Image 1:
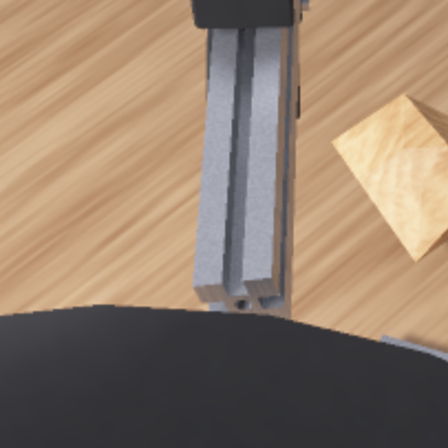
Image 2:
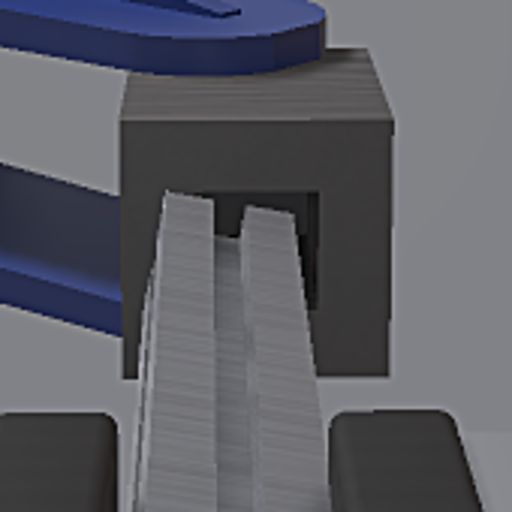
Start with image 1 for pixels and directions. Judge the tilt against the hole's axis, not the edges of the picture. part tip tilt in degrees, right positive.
-2
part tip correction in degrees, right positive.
2
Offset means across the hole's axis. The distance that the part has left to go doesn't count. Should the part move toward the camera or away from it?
away
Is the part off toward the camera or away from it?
toward
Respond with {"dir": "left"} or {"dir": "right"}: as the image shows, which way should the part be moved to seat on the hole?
{"dir": "right"}
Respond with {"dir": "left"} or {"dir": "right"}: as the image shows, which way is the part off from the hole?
{"dir": "left"}
